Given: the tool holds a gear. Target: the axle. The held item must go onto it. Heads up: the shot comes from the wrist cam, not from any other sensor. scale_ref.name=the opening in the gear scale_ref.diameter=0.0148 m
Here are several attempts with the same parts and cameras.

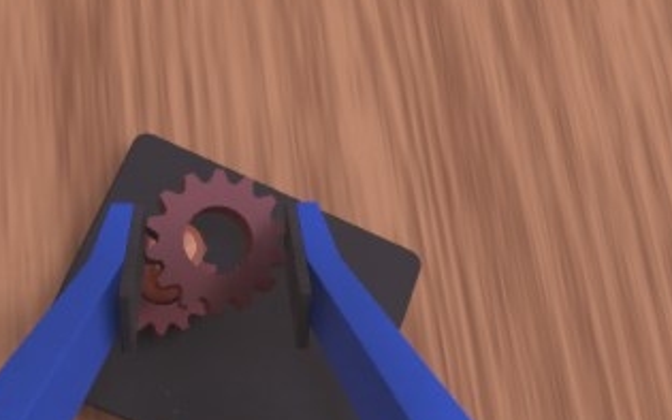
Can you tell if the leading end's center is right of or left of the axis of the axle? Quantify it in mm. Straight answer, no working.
Right, 7.3 mm
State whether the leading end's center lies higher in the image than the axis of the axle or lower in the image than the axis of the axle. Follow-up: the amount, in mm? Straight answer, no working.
Lower, 0.3 mm

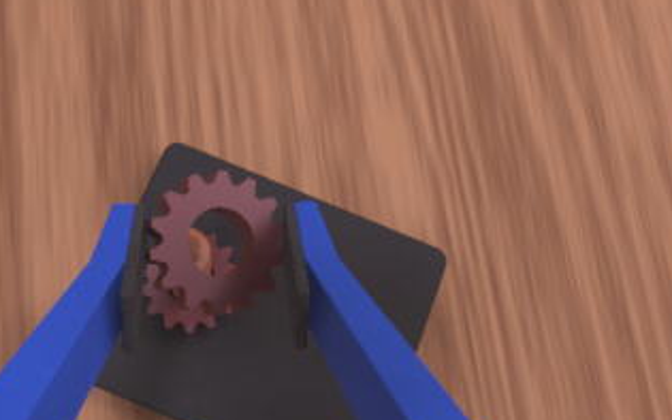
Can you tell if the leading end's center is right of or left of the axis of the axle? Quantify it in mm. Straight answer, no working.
Right, 6.4 mm
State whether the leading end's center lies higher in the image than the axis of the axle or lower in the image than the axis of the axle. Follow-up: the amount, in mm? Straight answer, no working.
Lower, 1.4 mm

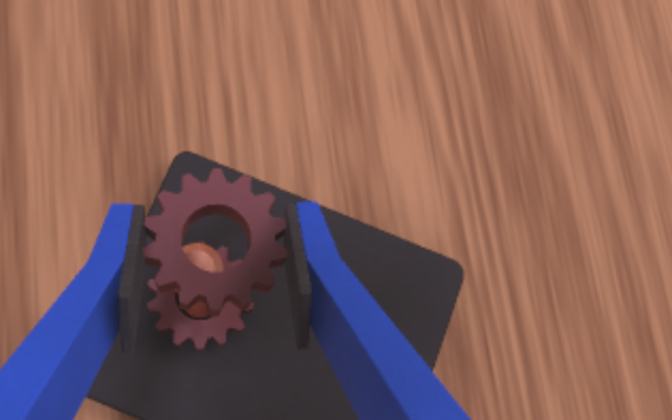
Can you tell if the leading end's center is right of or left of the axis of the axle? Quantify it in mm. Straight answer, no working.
Right, 4.3 mm
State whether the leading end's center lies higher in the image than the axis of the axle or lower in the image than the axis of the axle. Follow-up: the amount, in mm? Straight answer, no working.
Higher, 3.4 mm

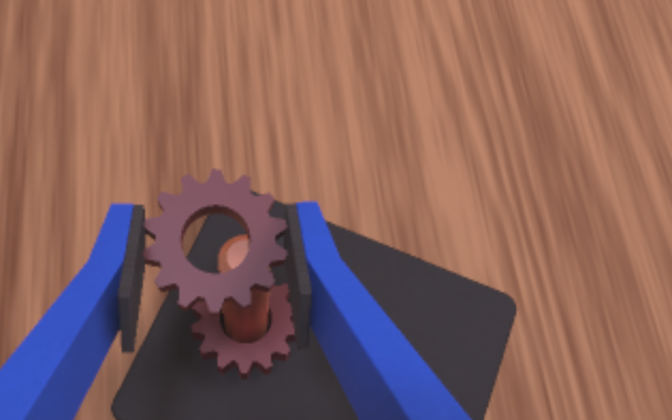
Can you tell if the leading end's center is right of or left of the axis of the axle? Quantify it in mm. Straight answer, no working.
Left, 6.4 mm
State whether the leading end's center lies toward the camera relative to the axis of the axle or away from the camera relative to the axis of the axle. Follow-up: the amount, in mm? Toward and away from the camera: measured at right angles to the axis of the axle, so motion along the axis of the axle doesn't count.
Away, 0.7 mm

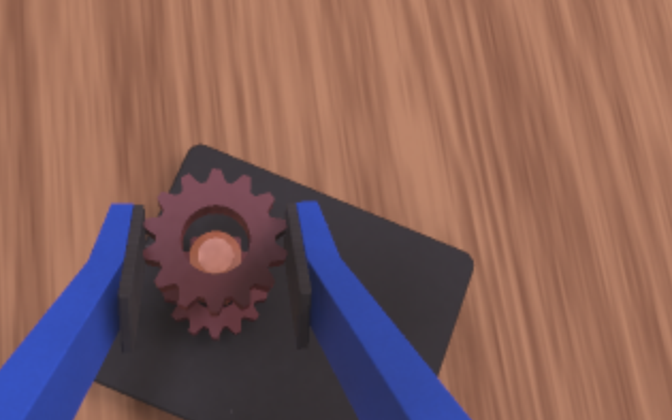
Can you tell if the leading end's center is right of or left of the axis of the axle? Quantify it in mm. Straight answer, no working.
0.0 mm
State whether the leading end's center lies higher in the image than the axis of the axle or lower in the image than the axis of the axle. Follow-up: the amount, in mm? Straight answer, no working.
0.0 mm
